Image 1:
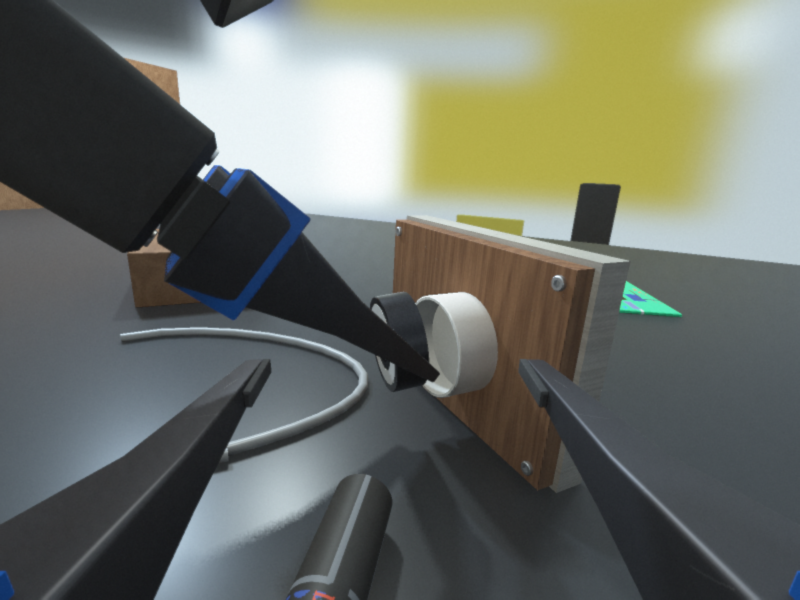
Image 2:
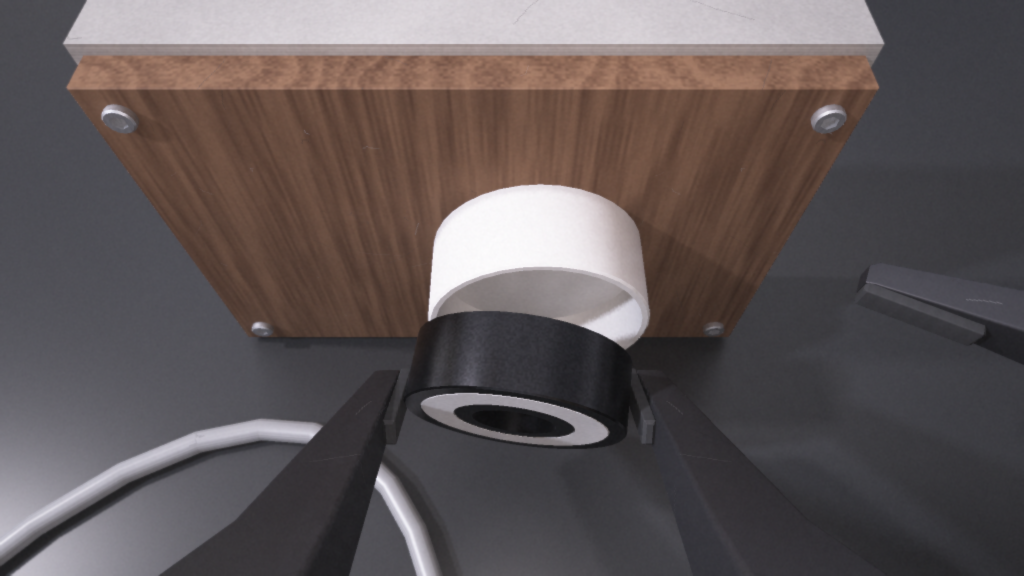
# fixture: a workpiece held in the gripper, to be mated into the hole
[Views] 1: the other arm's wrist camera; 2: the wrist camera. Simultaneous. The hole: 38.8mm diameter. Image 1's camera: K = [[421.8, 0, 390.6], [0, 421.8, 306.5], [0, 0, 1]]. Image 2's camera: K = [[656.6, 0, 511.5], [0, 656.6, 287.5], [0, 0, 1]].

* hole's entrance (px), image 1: (430, 346)
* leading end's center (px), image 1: (411, 338)
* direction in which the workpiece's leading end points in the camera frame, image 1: [0.95, -0.17, 0.25]
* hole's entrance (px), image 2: (538, 326)
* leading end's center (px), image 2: (523, 354)
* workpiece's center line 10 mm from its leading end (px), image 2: (515, 409)
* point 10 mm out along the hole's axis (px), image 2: (539, 374)
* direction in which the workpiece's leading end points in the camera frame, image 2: [0.15, -0.90, 0.41]
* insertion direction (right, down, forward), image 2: [0.00, -0.85, 0.53]
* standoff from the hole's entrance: 8 mm
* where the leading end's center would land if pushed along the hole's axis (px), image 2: (523, 316)
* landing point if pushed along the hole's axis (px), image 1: (427, 336)
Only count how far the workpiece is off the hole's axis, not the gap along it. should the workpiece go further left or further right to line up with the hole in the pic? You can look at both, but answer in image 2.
further right
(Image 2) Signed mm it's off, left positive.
3 mm
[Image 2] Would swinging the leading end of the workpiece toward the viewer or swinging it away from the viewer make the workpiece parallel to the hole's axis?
away
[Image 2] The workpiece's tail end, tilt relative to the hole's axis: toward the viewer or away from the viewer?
away
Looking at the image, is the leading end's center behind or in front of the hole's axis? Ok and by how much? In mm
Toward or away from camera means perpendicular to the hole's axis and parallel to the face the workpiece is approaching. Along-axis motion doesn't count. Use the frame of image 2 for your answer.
in front, 4 mm
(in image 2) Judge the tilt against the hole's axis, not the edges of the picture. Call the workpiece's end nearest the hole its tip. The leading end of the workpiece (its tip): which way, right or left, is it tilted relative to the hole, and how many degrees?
Right, 9°
